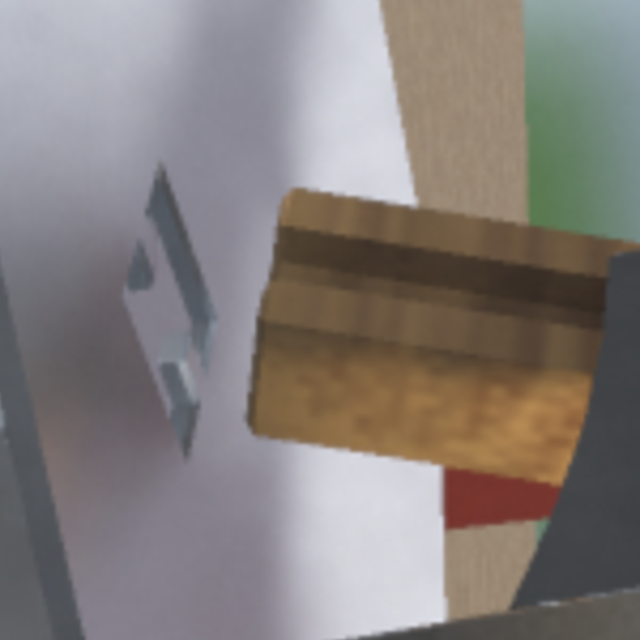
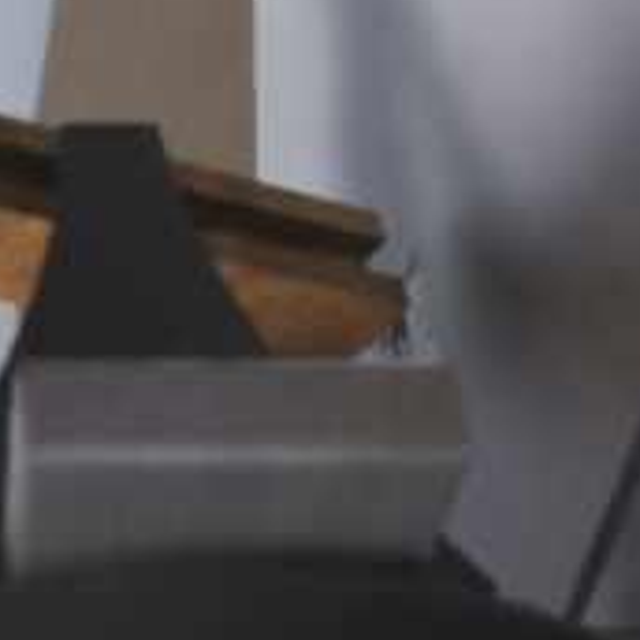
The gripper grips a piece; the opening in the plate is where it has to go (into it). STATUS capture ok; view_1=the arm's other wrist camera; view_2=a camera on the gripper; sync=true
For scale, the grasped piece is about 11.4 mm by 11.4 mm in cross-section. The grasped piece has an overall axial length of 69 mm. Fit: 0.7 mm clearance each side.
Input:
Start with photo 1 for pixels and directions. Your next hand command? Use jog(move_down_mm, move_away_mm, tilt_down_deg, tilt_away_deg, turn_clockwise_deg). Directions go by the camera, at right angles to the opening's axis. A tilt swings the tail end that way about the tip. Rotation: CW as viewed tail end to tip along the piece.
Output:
jog(-0.8, -4.2, -17, -12, 9)
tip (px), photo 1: (263, 309)
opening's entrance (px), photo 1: (173, 309)
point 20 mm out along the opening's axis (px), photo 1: (486, 267)
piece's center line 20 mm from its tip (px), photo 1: (571, 359)
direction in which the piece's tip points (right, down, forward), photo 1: [-0.99, -0.16, -0.04]
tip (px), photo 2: (364, 294)
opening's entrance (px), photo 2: (404, 337)
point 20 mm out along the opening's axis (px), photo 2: (204, 329)
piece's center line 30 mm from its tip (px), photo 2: (98, 231)
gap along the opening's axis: 4.6 mm
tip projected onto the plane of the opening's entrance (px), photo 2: (409, 295)
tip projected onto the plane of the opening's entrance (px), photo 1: (194, 318)
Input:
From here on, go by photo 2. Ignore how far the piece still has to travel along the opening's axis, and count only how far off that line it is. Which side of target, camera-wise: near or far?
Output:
Near.
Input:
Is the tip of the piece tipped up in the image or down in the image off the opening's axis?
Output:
down
